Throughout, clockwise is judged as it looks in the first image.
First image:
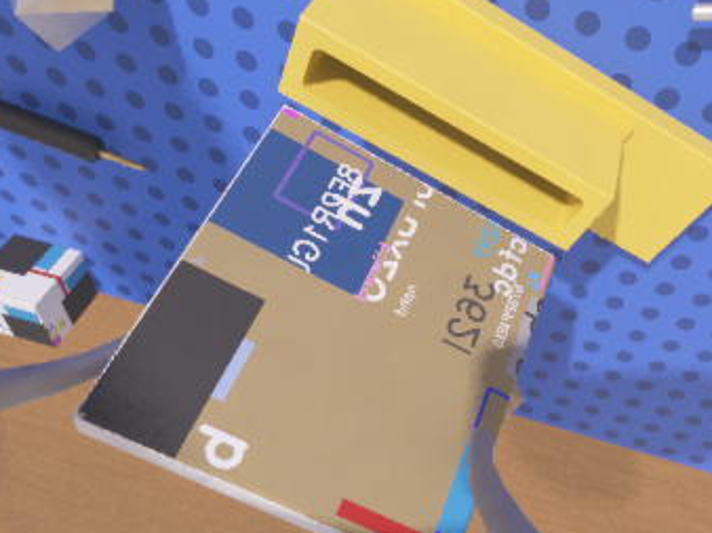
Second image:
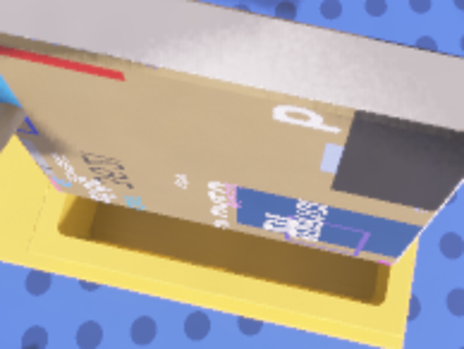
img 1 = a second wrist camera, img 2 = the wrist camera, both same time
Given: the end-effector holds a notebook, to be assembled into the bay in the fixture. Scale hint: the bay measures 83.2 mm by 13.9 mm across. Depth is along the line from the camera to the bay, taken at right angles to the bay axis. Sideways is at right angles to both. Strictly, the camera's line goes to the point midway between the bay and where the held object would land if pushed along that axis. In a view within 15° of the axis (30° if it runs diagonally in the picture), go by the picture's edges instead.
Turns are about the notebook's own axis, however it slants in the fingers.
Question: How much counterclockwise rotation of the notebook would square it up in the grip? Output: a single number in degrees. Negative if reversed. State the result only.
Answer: +13.5
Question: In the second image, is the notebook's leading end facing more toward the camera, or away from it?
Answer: away
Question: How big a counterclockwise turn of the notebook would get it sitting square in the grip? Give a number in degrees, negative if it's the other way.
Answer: +13.5
